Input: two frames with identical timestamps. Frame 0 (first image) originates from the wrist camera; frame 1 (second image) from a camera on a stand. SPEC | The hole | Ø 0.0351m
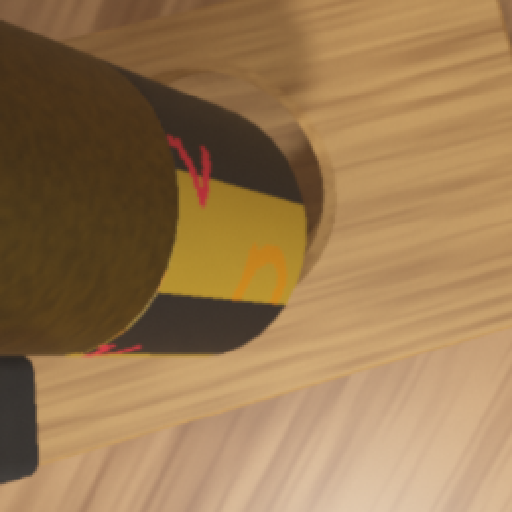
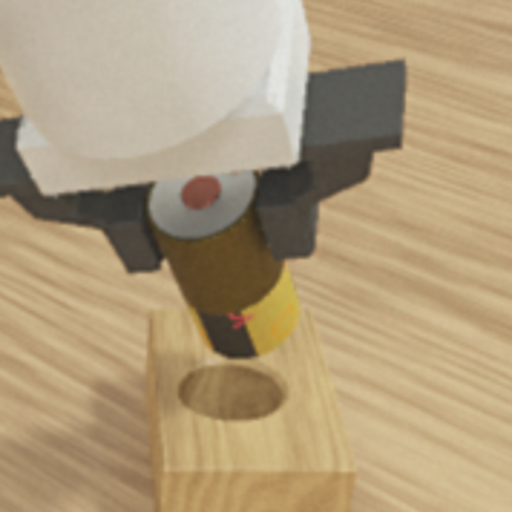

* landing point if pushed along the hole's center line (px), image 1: [219, 209]
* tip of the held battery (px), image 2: [248, 316]
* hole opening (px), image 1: [205, 189]
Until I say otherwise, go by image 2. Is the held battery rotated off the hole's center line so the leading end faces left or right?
right
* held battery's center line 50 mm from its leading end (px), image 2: [210, 218]
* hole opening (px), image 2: [230, 387]
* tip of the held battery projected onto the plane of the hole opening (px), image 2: [240, 386]
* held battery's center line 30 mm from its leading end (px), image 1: [12, 197]
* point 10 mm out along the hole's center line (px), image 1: [196, 195]
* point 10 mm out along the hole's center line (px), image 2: [233, 362]
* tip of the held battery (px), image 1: [194, 232]
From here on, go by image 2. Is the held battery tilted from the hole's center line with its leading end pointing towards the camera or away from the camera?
away
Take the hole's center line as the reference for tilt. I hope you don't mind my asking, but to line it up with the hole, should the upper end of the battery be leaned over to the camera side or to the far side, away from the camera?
Far side
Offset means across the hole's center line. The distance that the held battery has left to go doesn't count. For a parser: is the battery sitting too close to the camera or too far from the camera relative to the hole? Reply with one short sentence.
It is too far from the camera.
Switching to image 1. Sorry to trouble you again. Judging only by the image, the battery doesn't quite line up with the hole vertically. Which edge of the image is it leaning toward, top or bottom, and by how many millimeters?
Bottom, 3.1 mm
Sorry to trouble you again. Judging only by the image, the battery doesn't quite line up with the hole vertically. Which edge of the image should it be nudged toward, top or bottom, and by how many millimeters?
Top, 3.1 mm
